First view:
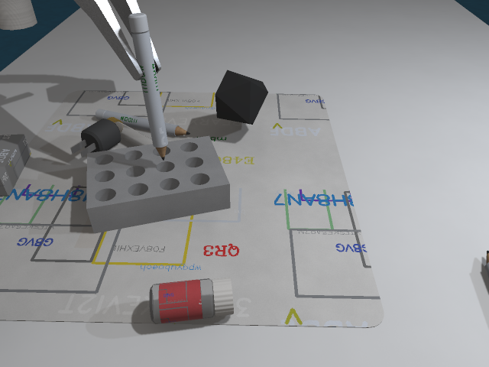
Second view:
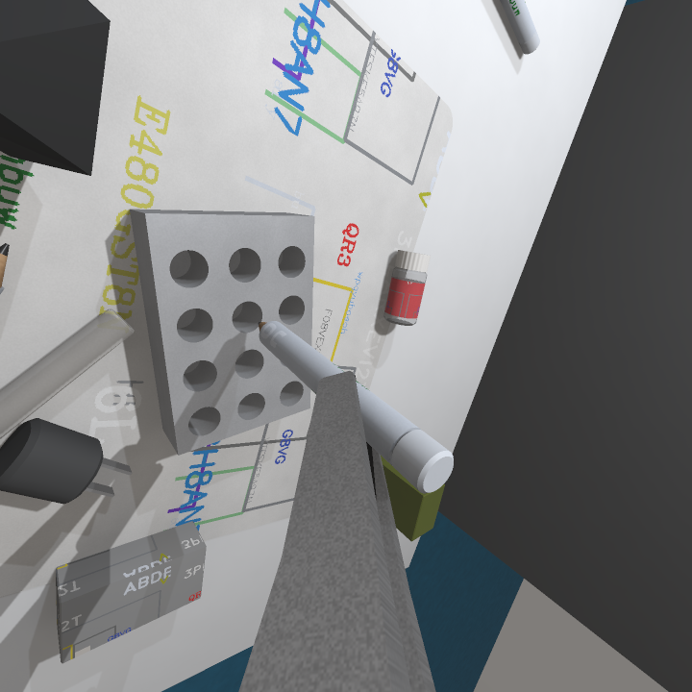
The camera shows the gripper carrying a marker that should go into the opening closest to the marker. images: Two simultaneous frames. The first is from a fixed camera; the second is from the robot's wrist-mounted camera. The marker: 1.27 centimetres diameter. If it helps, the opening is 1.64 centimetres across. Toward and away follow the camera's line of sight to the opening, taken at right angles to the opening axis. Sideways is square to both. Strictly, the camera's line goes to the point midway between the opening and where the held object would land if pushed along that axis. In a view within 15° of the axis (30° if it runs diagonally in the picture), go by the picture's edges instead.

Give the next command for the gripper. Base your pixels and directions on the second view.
Tilt the marker's rear end 4.7° toward the top of the picture and 3.4° further from the camera, pivoting on its leading end. Shift the marker 2.1 mm nearer to the camera. Then push it straight in.
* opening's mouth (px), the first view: (165, 166)
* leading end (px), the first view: (163, 160)
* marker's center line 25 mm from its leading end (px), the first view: (158, 133)
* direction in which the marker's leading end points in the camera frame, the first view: [0.04, 0.83, 0.55]
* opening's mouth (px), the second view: (247, 317)
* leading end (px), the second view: (259, 323)
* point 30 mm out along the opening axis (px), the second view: (278, 335)
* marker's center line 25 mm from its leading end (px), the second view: (280, 341)
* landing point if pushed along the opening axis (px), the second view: (251, 318)
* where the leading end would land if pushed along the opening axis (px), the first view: (164, 168)
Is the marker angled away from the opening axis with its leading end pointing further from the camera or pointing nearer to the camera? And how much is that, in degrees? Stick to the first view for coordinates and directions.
5.5° nearer
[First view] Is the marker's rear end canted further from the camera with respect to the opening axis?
yes
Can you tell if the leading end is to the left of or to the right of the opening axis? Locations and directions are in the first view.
left
